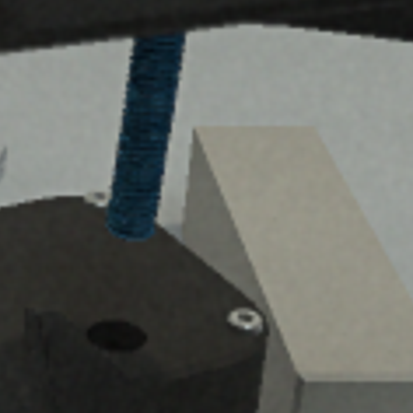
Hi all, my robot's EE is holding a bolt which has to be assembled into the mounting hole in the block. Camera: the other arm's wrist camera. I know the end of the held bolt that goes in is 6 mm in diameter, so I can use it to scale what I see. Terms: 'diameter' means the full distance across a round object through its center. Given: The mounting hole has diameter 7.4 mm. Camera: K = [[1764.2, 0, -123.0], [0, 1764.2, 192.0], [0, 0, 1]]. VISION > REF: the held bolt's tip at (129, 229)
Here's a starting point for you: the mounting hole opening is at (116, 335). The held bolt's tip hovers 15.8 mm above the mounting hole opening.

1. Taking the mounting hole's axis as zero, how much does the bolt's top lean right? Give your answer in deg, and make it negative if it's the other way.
3
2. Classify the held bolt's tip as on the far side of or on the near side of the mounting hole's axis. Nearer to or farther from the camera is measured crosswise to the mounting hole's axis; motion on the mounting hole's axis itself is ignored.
Near side
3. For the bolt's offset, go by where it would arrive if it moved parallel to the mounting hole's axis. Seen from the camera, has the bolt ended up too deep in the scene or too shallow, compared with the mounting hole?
Too shallow
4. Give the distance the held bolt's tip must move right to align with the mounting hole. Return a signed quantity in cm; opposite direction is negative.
-0.03
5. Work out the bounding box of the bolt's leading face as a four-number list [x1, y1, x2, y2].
[105, 217, 154, 241]
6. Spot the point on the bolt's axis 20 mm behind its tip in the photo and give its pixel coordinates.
(154, 74)
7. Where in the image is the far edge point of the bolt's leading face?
(130, 217)
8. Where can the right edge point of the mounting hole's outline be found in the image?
(146, 339)
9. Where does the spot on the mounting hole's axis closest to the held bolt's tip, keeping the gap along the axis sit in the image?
(127, 222)
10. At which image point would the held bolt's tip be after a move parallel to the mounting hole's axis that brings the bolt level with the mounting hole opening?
(118, 342)
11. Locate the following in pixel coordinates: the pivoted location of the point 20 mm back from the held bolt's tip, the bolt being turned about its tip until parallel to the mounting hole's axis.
(144, 73)
